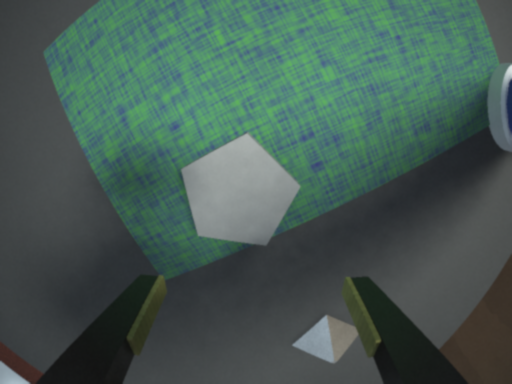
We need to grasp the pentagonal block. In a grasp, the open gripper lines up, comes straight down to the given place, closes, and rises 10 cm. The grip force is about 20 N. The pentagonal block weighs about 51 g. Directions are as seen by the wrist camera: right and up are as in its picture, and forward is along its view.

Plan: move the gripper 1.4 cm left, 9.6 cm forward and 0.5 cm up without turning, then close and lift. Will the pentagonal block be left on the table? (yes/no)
no
